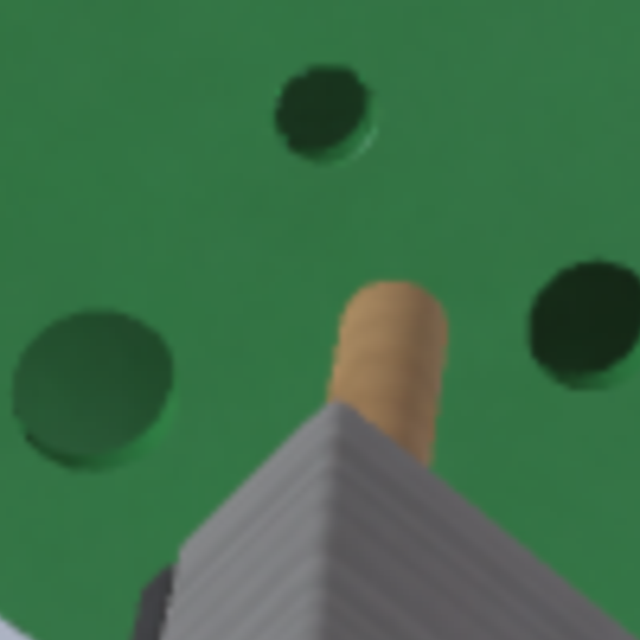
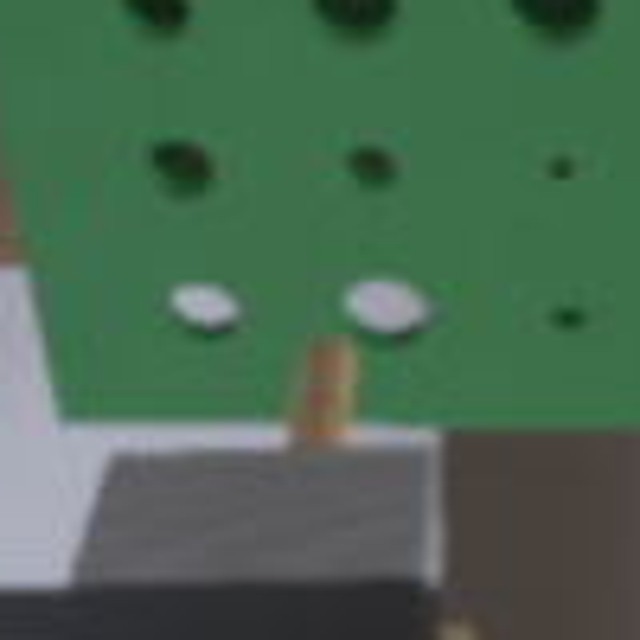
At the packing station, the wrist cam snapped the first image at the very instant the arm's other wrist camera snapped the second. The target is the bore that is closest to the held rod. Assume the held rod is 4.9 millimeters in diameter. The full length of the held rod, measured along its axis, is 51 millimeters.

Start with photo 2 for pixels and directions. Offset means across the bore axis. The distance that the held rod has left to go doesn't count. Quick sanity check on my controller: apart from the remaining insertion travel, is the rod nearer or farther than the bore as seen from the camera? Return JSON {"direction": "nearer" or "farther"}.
{"direction": "nearer"}

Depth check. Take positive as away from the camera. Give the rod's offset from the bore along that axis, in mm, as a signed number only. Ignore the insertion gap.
-2.8

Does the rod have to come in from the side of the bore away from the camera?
No

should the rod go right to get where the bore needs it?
yes

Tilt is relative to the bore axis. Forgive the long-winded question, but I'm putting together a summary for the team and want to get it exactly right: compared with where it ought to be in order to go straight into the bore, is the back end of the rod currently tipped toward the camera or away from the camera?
Toward

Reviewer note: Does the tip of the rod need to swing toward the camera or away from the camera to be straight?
The tip needs to swing 17° toward the camera.

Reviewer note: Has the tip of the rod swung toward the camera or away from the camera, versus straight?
The tip has swung 17° away from the camera.
